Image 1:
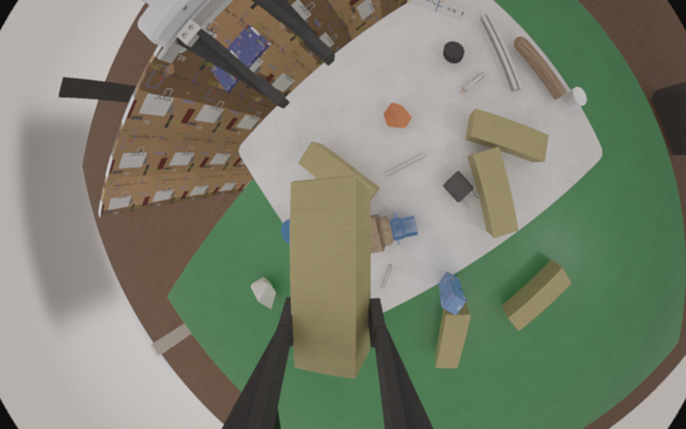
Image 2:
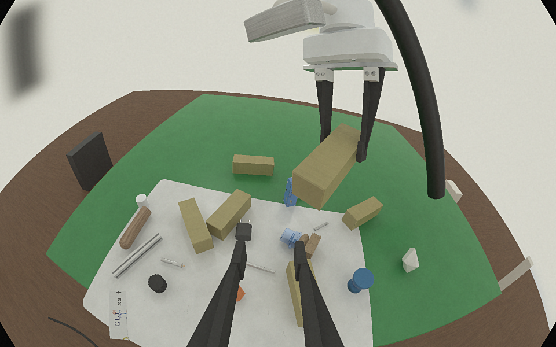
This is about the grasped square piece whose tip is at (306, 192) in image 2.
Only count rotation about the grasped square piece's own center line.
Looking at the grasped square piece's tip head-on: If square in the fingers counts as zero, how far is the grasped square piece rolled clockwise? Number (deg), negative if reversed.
18
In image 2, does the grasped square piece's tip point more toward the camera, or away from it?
toward
